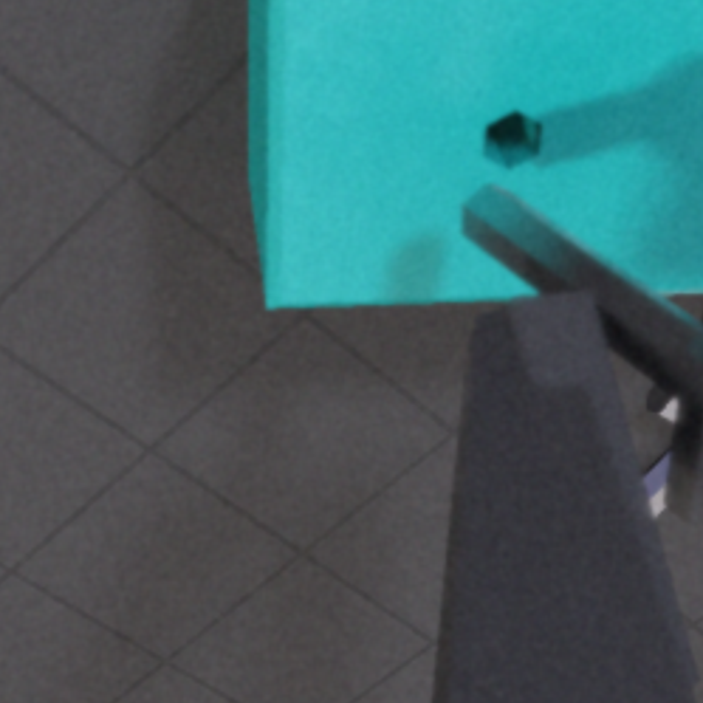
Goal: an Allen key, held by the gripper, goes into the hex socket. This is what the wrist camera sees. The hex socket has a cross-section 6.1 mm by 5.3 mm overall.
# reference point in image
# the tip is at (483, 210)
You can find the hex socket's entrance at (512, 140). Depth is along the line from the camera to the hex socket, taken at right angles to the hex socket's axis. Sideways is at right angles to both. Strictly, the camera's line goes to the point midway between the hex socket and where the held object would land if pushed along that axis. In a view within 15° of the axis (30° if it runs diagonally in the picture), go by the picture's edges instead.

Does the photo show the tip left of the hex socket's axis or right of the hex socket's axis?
left
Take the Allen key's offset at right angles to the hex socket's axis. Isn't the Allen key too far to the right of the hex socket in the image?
No
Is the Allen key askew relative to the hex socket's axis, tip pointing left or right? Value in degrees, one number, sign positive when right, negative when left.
-20
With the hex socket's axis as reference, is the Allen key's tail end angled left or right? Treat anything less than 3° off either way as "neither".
right
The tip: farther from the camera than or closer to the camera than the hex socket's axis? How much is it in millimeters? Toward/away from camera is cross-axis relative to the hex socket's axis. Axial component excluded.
0.0 mm
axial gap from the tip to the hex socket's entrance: 8.8 mm
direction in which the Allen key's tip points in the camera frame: [-0.45, -0.48, 0.75]
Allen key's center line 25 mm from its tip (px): (671, 347)
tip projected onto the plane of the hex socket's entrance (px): (463, 164)
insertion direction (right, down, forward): [-0.11, -0.58, 0.81]
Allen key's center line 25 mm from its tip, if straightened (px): (555, 381)
